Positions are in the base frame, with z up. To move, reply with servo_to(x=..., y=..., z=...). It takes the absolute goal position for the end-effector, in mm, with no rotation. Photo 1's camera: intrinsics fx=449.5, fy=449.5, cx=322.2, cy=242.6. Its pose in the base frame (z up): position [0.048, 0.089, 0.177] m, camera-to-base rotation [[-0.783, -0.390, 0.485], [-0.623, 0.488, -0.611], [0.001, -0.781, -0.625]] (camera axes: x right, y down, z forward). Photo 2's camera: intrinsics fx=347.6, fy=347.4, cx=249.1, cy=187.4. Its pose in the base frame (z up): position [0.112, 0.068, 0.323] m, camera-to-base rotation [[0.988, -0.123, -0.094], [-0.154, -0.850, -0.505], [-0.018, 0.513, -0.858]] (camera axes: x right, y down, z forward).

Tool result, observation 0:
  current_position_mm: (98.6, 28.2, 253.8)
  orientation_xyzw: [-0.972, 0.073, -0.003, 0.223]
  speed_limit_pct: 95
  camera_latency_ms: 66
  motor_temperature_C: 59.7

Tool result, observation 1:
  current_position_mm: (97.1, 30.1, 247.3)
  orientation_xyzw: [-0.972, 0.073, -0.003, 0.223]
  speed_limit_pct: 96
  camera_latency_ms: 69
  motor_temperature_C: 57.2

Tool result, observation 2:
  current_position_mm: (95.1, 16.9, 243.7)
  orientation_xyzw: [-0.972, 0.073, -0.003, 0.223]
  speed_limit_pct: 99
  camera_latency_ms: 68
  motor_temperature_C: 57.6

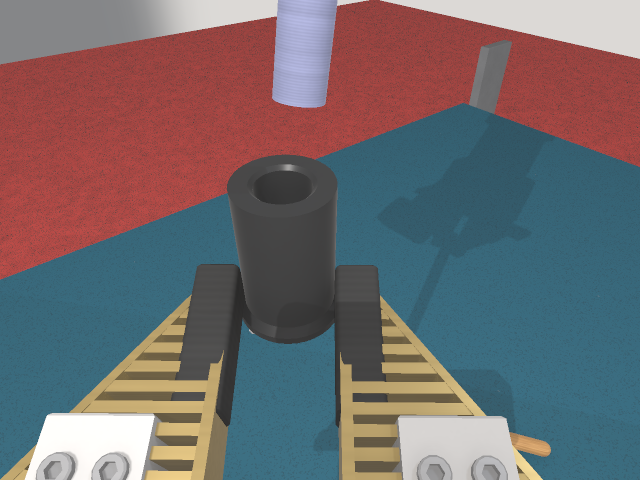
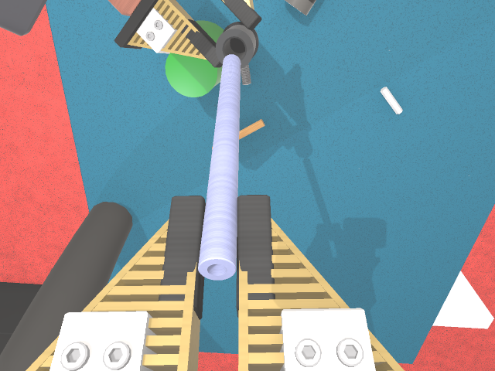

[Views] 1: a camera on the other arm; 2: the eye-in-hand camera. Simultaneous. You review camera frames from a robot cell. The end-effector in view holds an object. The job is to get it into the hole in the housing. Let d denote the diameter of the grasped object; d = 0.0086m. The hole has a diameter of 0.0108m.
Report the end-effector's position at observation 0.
(98.6, 28.2, 253.8)

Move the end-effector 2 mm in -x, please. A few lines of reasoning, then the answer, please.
Now at (95.1, 16.9, 243.7)
Move by (-2.0, 0.0, 0.0)
x: 95.1 - 2.0 = 93.1
y: 16.9 + 0.0 = 16.9
z: 243.7 + 0.0 = 243.7
Answer: servo_to(x=93.1, y=16.9, z=243.7)
